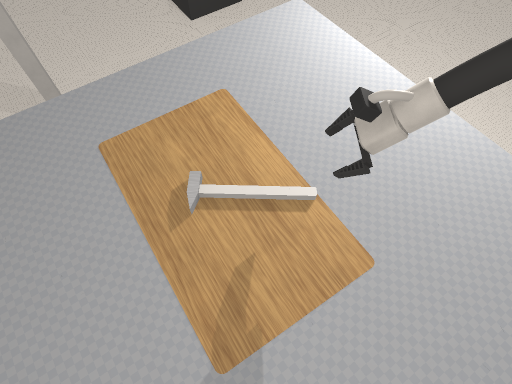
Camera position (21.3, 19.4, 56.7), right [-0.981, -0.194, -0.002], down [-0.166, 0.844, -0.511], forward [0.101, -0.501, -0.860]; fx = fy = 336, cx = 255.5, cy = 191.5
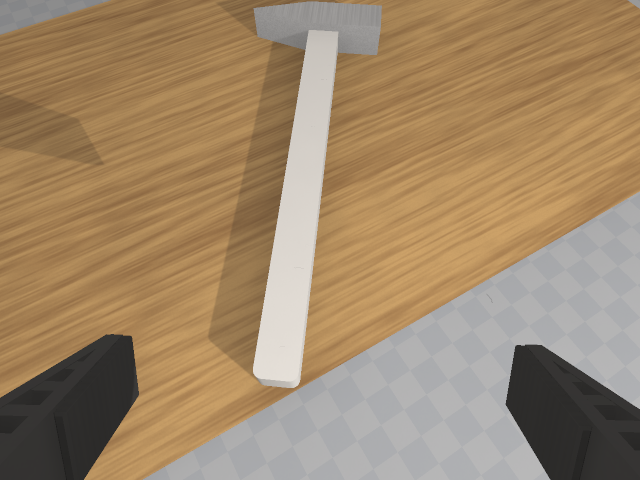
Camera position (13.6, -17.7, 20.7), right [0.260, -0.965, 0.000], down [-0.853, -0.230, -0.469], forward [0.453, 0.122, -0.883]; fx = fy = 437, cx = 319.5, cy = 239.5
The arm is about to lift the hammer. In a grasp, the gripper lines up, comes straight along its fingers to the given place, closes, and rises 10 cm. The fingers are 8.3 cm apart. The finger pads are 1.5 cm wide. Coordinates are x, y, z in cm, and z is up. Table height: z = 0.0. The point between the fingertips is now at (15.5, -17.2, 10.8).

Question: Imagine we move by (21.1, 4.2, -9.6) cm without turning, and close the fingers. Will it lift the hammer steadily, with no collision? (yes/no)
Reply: yes

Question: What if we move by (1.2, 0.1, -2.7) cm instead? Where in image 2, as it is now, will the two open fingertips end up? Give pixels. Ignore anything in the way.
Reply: (185, 343) and (472, 350)

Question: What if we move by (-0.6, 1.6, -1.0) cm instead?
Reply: (79, 379) and (422, 387)

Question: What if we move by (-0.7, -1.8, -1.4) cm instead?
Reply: (215, 428) and (563, 437)

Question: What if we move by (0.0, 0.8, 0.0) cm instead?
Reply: (105, 356) and (474, 365)
